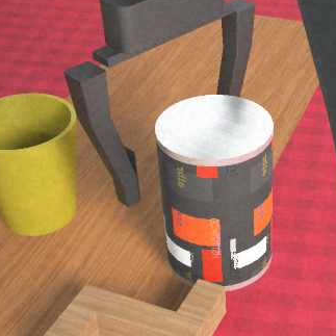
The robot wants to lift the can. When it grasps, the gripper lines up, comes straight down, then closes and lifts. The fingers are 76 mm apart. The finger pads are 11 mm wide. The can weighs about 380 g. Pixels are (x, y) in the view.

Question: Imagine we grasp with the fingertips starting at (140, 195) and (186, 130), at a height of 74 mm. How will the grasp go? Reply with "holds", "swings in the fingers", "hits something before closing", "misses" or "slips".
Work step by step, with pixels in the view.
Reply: Way in: clear.
The fingers overlap it by 36 mm from their tips.
They meet a corner or a slope.
That's too steep for friction to hold.
Answer: slips
